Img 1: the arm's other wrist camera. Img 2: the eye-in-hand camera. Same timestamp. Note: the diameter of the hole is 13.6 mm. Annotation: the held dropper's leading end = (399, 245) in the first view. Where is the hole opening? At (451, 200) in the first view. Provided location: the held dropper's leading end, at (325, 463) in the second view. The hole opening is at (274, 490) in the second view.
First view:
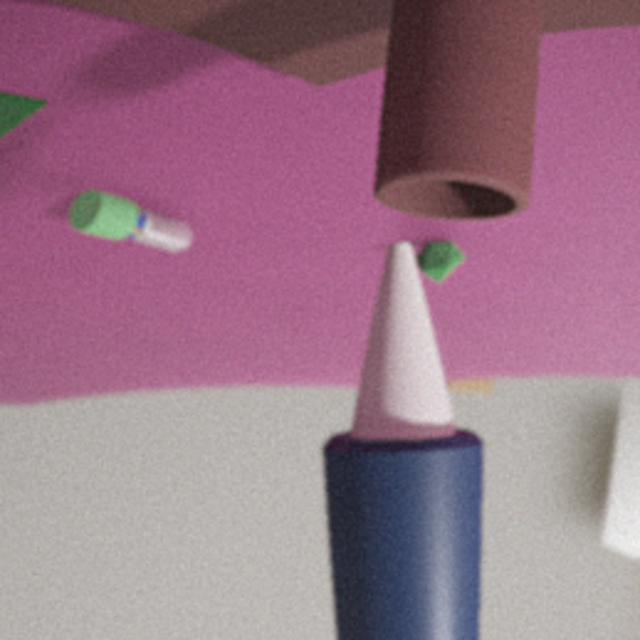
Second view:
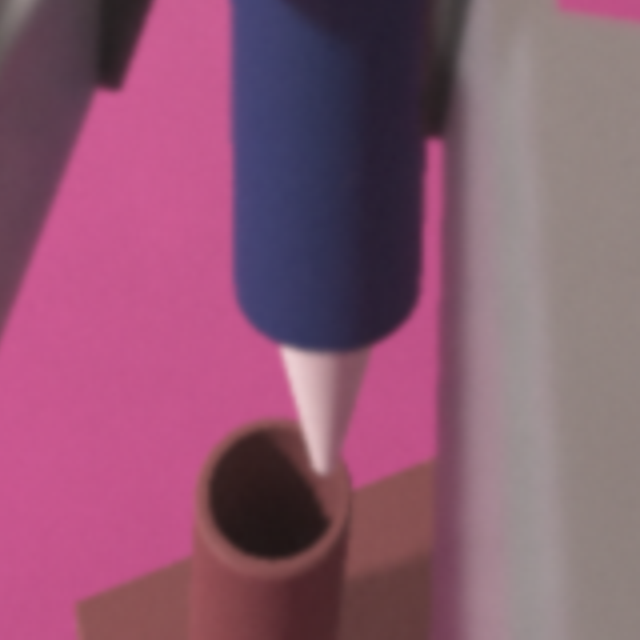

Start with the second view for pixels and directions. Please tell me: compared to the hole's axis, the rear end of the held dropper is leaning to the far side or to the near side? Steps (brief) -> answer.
Leading end at (325, 463)
50 mm back along its center line: (331, 16)
If it were straight, that would be at (365, 56)
The difference has a component of 40.8 px to the far side
At about 7.52 px/mm, that's 40.8 / 7.52 = 5.4 mm
Its rear end leans asin(5.4 / 50) = 6° that way, so its leading end points to the near side
Answer: Far side
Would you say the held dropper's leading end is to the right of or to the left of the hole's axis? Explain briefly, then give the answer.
Leading end at (325, 463), hole at (274, 490)
Gap along the axis ≈ 5.7 mm
Pushed straight in, it lands at (322, 501)
Its miss has a component of 48.6 px right
Scale that way ≈ 9.85 px/mm
Offset = 48.6 / 9.85 = 4.9 mm
Answer: Right
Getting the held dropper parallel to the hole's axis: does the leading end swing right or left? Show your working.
Leading end at (325, 463)
50 mm back along its center line: (331, 16)
If it were straight, that would be at (365, 56)
The difference has a component of 36.6 px left
At about 11.67 px/mm, that's 36.6 / 11.67 = 3.1 mm
Its rear end leans asin(3.1 / 50) = 4° that way, so its leading end points right
Answer: Left
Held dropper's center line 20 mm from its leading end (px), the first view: (402, 421)
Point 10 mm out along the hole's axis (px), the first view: (444, 284)
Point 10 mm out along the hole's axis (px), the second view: (279, 422)
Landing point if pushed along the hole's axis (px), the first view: (402, 198)
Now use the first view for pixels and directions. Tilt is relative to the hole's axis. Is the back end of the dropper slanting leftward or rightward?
It slants rightward.
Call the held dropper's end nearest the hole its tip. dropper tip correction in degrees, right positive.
5
